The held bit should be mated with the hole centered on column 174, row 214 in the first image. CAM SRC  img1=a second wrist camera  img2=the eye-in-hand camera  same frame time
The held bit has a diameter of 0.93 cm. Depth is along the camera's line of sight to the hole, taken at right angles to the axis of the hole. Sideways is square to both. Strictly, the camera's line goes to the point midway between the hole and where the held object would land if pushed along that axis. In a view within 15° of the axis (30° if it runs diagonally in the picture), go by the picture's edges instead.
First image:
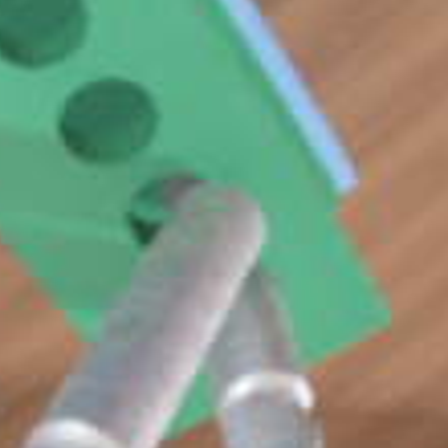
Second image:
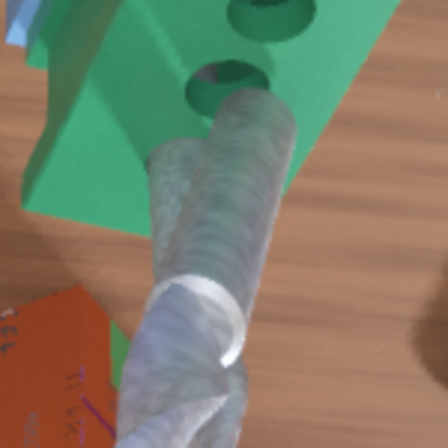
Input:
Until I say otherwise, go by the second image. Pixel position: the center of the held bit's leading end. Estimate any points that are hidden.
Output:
(257, 123)

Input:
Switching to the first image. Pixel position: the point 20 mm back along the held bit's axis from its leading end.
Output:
(158, 330)

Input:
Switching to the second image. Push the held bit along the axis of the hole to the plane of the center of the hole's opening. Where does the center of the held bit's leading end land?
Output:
(255, 110)

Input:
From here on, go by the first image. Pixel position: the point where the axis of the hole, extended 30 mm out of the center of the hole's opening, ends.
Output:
(226, 417)

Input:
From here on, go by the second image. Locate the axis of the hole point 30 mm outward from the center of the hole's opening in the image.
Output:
(254, 332)

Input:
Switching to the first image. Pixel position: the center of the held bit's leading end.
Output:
(222, 218)

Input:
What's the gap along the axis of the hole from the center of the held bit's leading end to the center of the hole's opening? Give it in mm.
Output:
1.8 mm

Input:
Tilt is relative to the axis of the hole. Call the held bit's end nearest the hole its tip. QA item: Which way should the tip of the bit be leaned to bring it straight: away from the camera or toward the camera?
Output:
The tip should be leaned 10.9° toward the camera.

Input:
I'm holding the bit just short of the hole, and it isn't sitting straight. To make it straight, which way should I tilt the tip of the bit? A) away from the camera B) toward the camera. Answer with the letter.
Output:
B

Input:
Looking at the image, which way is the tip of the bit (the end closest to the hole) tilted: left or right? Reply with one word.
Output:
right

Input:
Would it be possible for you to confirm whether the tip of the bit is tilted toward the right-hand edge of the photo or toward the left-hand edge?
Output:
It is tilted toward the right-hand edge.

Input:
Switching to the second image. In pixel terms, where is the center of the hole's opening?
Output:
(227, 90)

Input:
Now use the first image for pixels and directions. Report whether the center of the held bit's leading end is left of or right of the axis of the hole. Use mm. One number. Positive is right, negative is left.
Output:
4.5

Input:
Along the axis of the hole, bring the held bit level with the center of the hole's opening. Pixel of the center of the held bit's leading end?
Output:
(219, 207)

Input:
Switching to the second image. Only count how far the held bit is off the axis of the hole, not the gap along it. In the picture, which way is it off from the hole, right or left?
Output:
right

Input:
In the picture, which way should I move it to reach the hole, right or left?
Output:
left
